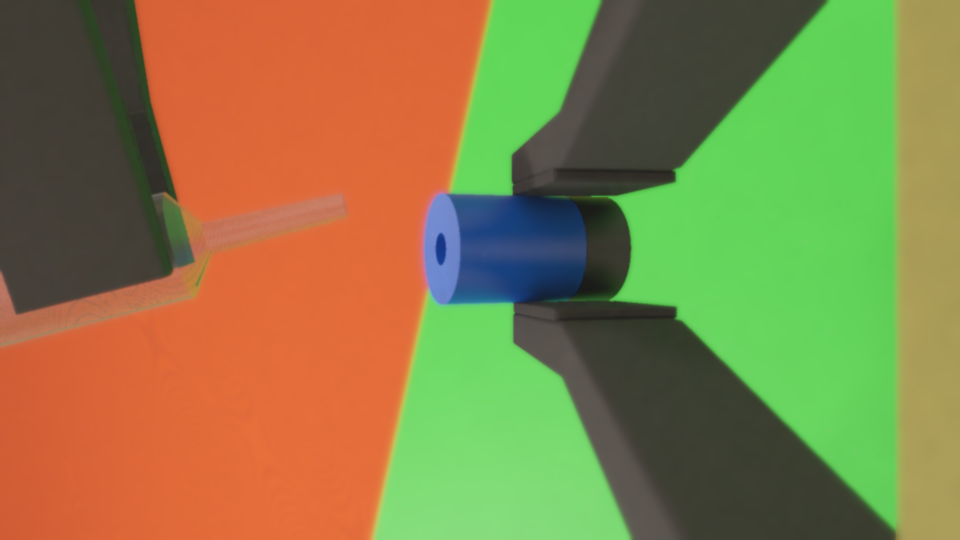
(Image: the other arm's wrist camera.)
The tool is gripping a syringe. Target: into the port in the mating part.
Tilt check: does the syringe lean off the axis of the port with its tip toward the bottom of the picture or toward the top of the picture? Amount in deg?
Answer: up, 15°

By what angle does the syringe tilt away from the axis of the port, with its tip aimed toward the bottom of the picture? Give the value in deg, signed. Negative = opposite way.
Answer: -15

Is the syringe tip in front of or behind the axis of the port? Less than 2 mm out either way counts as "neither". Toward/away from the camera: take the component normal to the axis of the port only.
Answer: in front

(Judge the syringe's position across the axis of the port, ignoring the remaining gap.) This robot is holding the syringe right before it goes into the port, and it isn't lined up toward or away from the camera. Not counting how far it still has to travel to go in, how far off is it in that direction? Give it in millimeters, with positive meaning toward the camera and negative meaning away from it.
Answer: +3.7 mm

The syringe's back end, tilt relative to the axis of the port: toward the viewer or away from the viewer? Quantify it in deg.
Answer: away, 10°

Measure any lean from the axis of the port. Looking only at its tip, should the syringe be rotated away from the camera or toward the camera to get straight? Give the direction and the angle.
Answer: Away from the camera, 10°

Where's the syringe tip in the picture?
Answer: (344, 205)

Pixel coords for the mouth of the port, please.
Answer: (440, 249)

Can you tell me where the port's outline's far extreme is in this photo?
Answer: (435, 248)

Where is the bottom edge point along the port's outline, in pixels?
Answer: (440, 265)

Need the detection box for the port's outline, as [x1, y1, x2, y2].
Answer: [435, 232, 446, 265]

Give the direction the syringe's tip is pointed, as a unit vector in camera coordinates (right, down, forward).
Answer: [0.95, -0.25, 0.18]

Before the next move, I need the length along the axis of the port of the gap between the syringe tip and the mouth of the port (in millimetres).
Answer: 13.2 mm

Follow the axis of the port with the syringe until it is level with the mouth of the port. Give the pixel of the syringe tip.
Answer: (450, 207)

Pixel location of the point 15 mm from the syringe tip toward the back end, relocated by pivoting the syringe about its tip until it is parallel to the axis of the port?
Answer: (211, 202)
